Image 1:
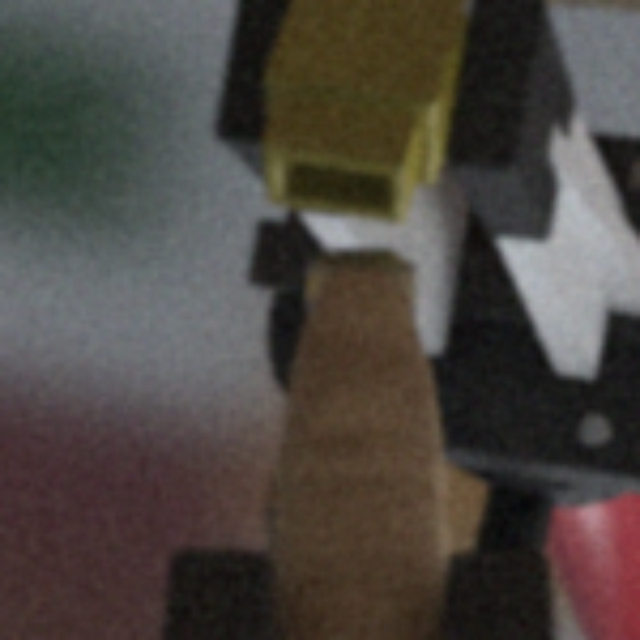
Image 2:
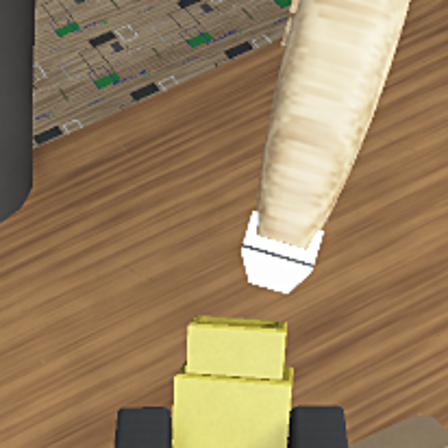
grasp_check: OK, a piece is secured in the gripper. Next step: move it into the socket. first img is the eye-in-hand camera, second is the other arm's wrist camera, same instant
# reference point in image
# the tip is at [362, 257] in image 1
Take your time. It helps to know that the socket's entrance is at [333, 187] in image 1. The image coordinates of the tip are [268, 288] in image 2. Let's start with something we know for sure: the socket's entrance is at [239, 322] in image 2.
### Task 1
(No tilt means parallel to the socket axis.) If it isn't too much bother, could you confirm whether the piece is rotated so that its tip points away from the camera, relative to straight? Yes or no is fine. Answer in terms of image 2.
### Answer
No
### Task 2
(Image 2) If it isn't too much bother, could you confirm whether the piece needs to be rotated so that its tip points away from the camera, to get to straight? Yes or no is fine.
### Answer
Yes
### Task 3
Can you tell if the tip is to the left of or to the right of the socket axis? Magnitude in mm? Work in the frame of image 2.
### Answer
Right, 3.9 mm
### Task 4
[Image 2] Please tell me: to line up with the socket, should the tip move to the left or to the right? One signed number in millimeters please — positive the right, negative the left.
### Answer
-3.9
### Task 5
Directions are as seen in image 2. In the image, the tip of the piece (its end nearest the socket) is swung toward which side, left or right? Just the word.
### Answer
left
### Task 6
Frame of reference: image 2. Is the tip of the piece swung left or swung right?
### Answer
It's swung left.
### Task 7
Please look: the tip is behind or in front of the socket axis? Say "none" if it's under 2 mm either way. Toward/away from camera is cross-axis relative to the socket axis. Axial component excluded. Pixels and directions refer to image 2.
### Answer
In front
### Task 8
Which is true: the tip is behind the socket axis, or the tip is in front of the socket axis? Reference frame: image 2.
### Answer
In front
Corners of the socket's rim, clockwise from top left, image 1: [278, 162], [386, 177], [386, 213], [281, 197]
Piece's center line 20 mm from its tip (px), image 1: [361, 397]
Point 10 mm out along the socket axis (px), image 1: [308, 263]
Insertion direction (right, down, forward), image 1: [0.23, -0.85, 0.48]
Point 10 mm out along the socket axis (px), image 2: [243, 252]
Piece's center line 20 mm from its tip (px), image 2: [311, 144]
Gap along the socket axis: 5.6 mm
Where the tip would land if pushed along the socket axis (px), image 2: [265, 327]
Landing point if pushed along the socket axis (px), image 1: [374, 216]
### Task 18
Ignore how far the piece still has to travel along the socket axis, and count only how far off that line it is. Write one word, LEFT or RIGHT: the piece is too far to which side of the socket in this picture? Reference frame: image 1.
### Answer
RIGHT
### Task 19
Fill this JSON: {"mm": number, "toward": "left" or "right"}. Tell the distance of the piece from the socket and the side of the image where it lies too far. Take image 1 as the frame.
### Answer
{"mm": 4.7, "toward": "right"}
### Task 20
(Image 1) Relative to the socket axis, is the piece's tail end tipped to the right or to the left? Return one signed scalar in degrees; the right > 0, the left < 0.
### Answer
10
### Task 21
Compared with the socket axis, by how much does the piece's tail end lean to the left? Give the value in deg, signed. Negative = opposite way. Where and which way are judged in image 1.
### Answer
-10
